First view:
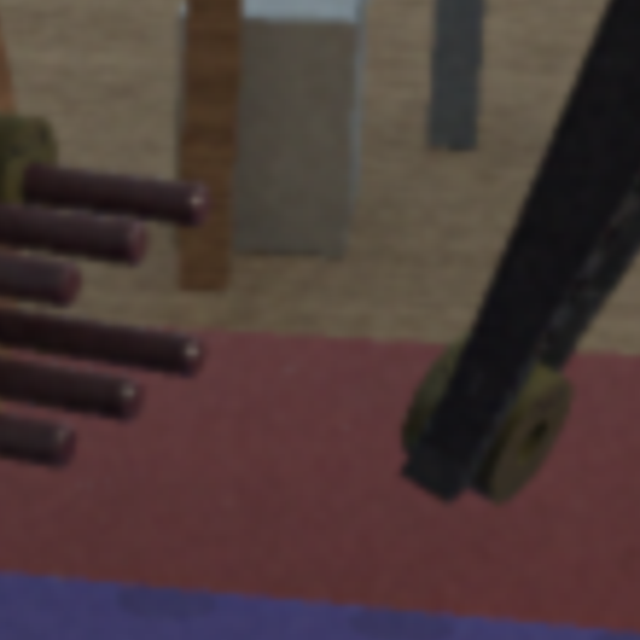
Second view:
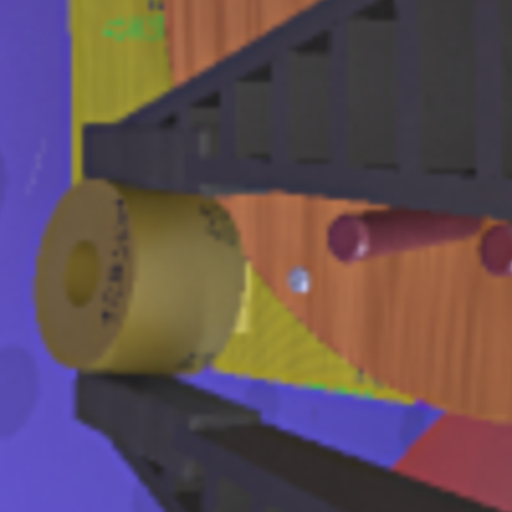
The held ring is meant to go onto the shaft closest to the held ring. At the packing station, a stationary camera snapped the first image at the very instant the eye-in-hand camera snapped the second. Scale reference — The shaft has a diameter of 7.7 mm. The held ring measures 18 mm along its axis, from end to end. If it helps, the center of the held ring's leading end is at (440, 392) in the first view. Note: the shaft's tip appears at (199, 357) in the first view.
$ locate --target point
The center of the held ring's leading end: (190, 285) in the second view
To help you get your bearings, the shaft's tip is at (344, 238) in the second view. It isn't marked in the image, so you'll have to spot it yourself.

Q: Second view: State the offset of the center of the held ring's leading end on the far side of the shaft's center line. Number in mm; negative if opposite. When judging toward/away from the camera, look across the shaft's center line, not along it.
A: 1.2

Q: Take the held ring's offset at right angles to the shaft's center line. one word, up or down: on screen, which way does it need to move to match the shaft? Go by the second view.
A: up

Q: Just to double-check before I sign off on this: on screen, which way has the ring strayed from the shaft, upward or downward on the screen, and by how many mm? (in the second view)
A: Downward, 2.9 mm

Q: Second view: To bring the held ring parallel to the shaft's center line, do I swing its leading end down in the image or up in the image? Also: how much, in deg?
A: Up, 12°

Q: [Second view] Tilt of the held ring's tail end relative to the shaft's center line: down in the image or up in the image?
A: Up

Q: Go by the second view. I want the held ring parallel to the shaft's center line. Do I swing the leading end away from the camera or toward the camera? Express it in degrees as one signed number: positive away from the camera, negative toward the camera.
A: 16

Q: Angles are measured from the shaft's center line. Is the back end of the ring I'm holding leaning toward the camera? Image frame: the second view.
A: No.
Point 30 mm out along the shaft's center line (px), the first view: (364, 383)
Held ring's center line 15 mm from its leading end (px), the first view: (517, 434)
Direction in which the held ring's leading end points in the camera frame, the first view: [-0.70, -0.46, 0.54]
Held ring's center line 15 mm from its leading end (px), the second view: (99, 275)
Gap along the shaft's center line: 42.4 mm
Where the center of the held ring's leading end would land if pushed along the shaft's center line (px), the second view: (340, 258)
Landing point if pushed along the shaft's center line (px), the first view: (205, 355)
